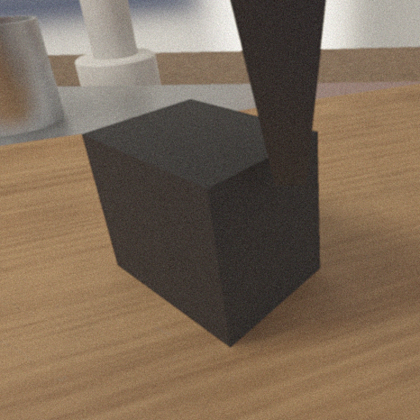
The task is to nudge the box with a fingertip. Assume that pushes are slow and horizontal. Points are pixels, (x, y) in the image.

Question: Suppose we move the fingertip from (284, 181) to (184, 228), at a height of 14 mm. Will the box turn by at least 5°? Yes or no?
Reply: Yes
